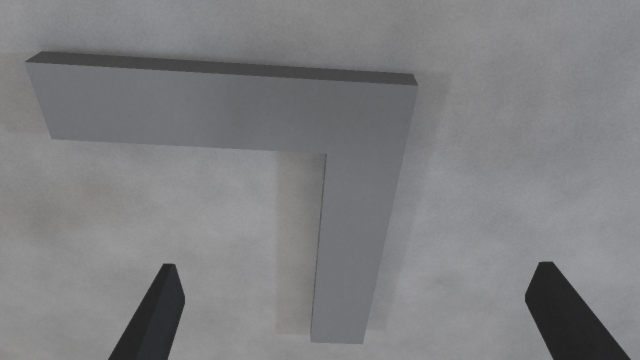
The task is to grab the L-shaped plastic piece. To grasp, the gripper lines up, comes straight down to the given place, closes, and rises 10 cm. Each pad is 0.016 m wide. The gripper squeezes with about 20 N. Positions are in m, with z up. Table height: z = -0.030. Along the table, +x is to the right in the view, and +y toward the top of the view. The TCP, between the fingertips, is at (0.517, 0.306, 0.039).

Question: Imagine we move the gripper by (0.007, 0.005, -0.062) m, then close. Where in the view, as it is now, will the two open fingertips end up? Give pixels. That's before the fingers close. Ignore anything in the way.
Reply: (238, 145) and (485, 144)

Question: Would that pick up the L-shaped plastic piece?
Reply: No
